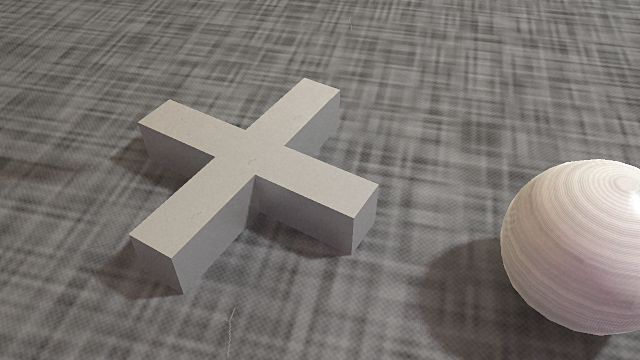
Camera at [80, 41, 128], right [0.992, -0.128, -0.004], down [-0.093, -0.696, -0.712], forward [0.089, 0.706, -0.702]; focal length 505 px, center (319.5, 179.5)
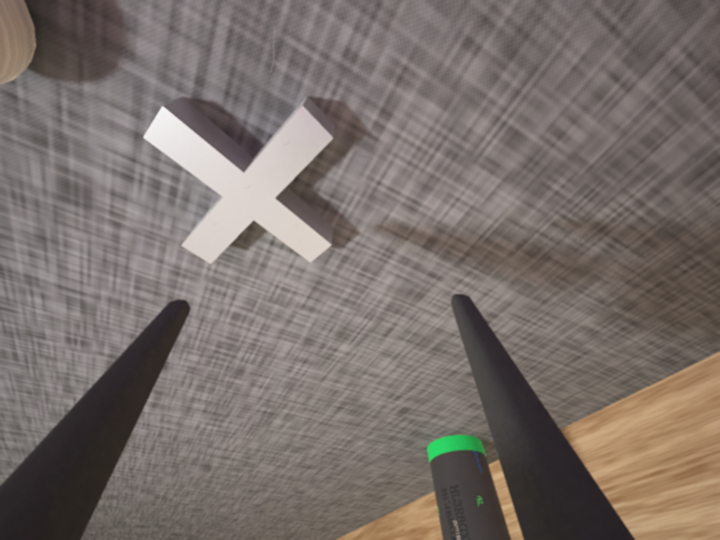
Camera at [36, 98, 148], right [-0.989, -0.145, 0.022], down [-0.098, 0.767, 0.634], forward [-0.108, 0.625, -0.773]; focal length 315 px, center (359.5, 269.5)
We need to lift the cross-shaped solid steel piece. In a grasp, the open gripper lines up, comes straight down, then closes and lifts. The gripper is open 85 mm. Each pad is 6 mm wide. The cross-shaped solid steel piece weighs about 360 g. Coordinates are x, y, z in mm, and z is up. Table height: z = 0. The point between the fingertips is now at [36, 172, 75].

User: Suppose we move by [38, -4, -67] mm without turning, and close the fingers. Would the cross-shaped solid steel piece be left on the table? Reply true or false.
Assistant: false

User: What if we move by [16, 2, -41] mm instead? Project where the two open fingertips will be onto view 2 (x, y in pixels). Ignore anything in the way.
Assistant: [189, 233] and [390, 230]

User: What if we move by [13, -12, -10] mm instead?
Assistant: [151, 252] and [417, 247]
